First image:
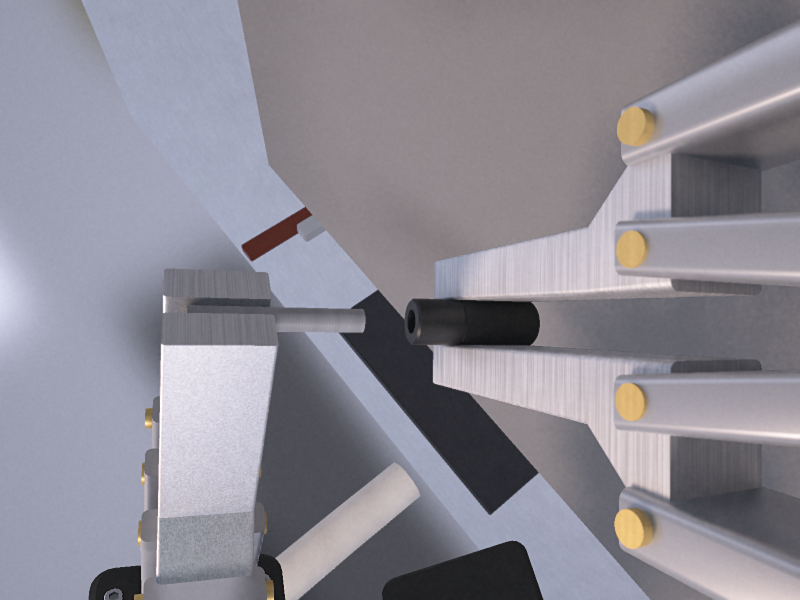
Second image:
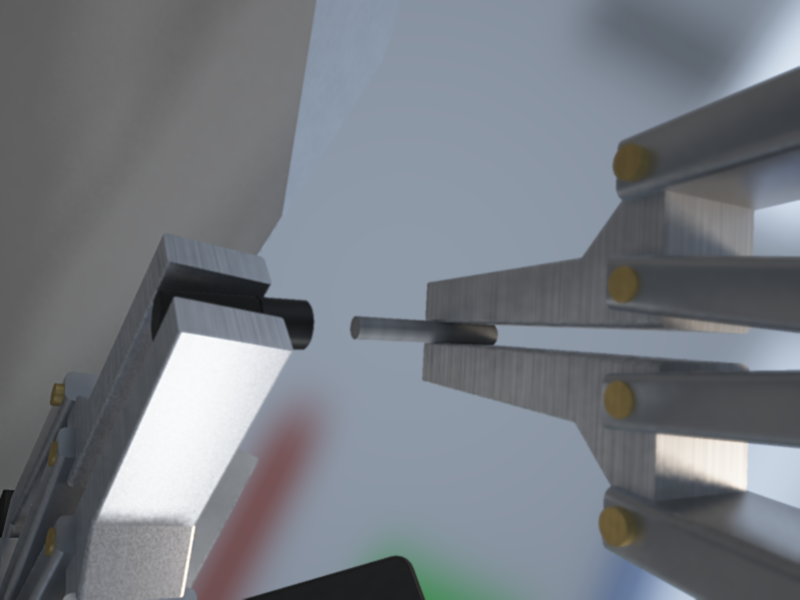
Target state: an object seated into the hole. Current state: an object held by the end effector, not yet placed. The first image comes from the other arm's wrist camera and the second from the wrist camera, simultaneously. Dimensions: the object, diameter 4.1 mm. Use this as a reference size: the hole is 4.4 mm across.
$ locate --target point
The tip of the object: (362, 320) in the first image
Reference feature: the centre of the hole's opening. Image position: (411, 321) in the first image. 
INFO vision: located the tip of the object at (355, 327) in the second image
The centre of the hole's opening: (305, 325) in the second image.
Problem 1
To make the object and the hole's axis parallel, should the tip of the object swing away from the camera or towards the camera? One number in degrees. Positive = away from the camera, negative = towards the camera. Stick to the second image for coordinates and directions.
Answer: 0

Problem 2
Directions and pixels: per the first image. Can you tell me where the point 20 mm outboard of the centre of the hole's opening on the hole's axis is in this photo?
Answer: (300, 319)

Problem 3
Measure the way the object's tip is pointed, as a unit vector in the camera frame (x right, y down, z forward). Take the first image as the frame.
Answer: [0.95, 0.03, 0.33]

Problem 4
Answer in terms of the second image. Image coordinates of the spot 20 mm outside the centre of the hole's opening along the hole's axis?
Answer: (409, 330)

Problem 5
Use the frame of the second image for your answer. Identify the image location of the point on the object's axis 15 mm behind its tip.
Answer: (428, 331)

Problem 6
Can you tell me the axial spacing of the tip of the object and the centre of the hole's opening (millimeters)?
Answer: 9.1

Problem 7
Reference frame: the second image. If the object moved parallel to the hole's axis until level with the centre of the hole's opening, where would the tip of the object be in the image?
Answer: (305, 325)

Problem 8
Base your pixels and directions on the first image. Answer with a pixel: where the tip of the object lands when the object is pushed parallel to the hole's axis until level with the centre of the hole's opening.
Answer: (411, 321)

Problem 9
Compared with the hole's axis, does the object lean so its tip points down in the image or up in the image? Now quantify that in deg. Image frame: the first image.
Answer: 0 degrees
